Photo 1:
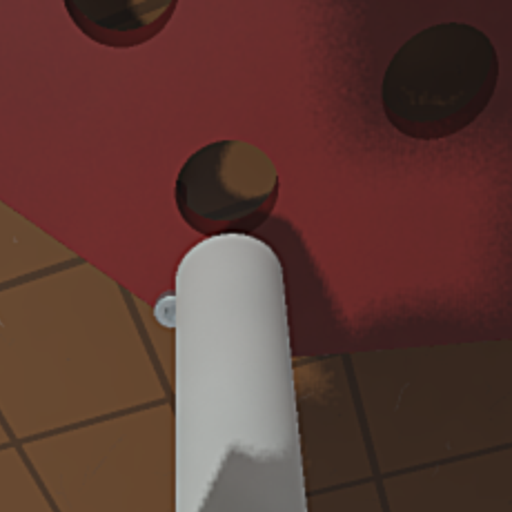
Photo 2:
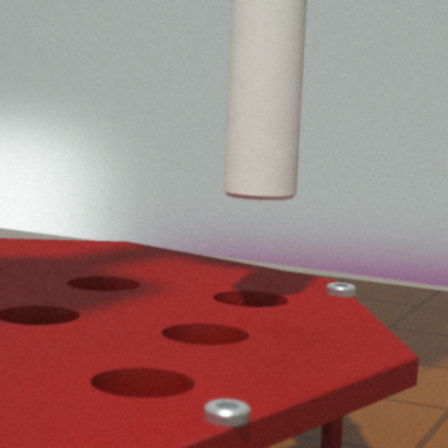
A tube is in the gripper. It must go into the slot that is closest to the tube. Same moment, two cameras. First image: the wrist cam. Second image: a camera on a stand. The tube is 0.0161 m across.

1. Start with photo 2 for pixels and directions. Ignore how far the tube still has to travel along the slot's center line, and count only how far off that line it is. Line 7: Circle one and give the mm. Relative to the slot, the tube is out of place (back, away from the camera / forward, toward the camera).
Back, away from the camera, 0.7 mm
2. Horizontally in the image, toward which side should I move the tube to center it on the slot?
The left.
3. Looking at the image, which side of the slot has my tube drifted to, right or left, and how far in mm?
Right, 0.8 mm
